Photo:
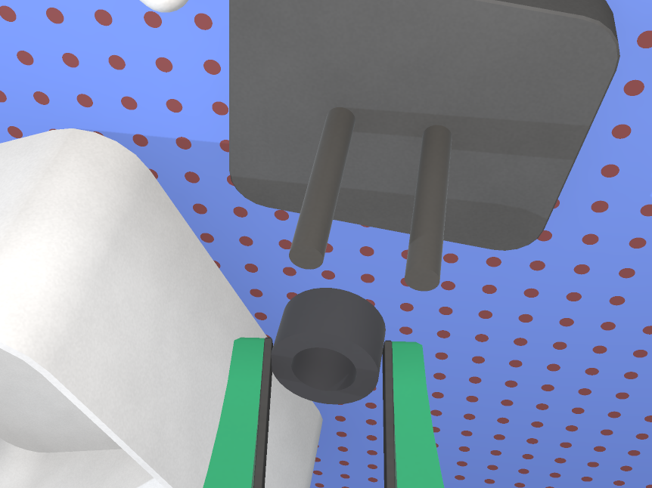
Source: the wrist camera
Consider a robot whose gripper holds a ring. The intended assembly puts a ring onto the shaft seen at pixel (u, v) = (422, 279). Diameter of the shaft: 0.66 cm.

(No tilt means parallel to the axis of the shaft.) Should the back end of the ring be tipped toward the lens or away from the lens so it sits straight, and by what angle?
Away from the lens, 6°
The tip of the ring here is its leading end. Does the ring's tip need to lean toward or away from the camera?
It needs to lean toward the camera.
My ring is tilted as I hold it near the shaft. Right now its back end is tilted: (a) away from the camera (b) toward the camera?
b
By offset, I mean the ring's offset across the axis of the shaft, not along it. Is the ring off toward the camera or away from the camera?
away from the camera
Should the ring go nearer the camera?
Yes
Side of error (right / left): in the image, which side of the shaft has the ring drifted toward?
Left
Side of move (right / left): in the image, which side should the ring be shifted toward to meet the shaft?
Right
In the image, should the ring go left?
No
